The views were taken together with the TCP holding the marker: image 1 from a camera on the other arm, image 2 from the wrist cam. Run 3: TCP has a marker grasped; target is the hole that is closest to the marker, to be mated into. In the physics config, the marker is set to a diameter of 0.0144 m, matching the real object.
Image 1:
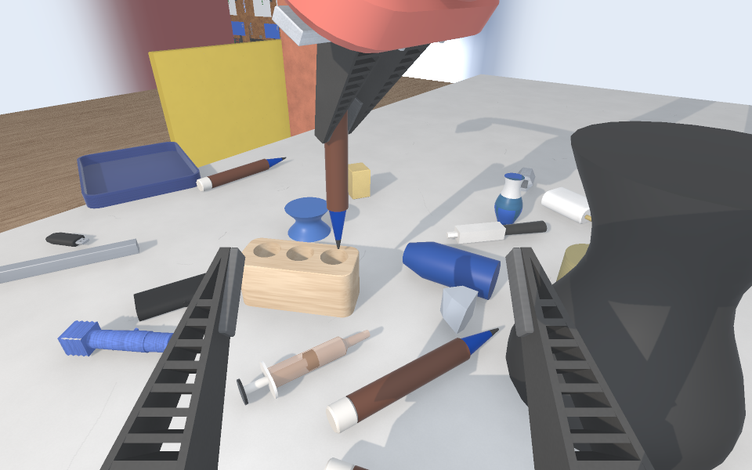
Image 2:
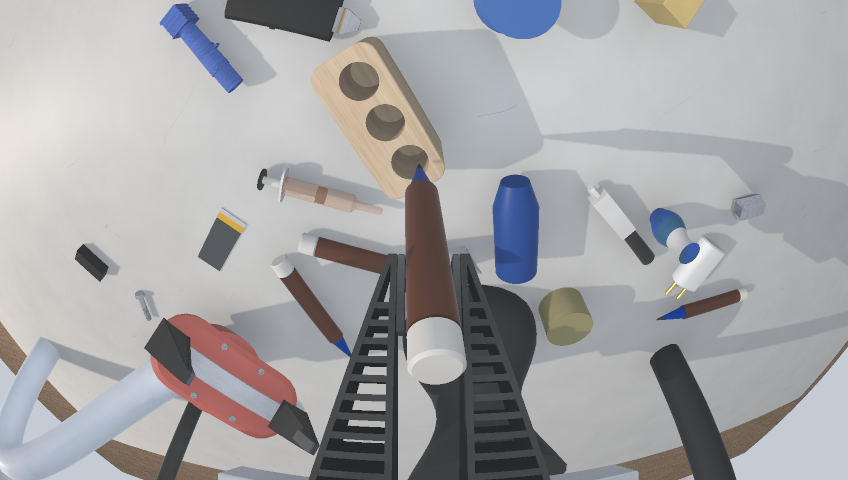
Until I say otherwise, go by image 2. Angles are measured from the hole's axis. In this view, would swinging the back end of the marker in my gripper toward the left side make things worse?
No
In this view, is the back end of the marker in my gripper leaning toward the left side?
No
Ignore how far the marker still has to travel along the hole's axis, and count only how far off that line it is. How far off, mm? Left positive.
-4.6 mm
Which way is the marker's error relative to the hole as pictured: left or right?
Right
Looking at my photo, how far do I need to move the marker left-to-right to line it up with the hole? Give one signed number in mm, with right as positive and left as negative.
-4.6 mm
